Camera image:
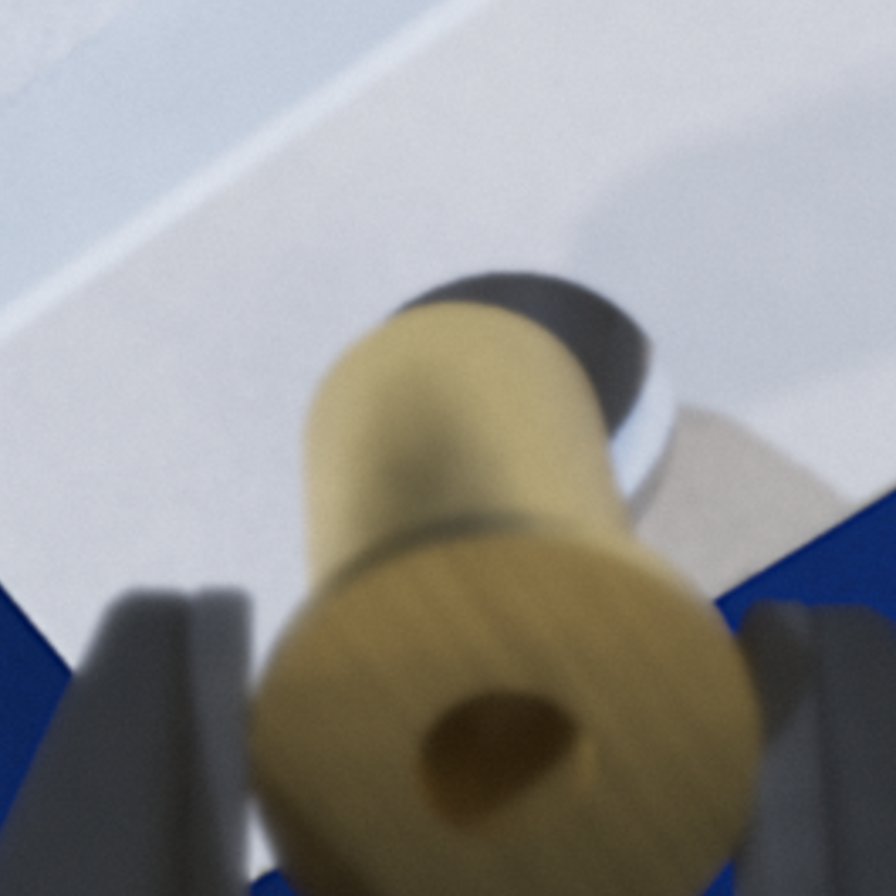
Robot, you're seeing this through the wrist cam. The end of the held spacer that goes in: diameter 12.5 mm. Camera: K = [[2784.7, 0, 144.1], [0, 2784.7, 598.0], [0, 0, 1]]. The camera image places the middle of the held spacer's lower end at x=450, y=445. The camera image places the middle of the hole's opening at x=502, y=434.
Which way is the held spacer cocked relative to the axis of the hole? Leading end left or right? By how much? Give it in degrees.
1° right
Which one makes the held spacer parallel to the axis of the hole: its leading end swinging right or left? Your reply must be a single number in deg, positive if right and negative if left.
-1
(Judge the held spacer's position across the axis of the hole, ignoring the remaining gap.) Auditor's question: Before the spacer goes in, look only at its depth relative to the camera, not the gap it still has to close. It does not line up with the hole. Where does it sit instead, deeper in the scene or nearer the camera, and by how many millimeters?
Nearer the camera, 3 mm
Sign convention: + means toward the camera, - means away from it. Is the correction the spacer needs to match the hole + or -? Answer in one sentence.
The correction is -.
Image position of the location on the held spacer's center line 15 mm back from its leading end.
x=477, y=606
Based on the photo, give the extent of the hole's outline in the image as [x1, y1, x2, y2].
[328, 269, 675, 590]
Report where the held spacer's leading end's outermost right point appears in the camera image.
x=598, y=410
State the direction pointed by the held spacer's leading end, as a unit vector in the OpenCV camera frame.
[0.03, -0.45, 0.89]
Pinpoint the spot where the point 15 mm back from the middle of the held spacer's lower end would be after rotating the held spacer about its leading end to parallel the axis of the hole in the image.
x=486, y=605
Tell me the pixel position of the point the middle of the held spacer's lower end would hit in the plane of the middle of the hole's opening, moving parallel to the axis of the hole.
x=435, y=379
